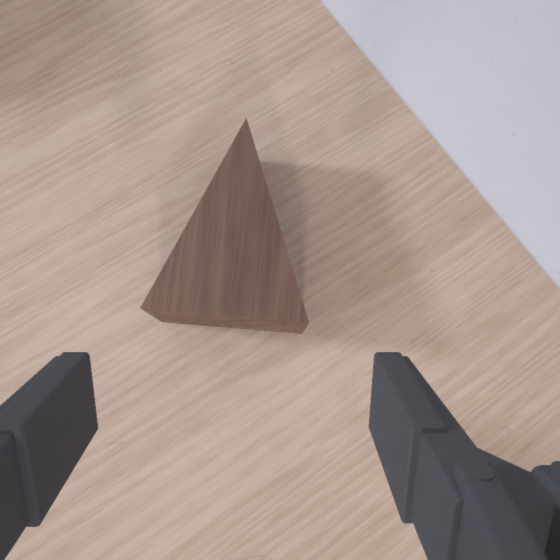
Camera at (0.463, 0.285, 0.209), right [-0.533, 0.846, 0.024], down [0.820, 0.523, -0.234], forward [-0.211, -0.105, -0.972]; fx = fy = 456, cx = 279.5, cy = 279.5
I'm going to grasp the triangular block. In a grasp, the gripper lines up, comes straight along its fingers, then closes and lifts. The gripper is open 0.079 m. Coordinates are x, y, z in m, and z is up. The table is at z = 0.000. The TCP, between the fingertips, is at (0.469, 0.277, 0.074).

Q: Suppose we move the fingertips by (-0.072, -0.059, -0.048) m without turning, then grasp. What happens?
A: It's held firmly, and lifts cleanly.

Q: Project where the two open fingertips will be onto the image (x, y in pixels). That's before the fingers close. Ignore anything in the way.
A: (129, 172) and (311, 174)

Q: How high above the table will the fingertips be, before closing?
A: 0.026 m

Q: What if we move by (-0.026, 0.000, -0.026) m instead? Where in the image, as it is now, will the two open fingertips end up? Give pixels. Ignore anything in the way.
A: (167, 327) and (390, 327)

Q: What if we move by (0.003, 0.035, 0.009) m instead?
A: (182, 478) and (487, 476)

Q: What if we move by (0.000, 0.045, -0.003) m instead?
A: (226, 478) and (503, 476)

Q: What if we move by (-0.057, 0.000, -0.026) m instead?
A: (216, 256) and (431, 257)

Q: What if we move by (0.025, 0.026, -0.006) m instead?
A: (121, 518) and (401, 515)
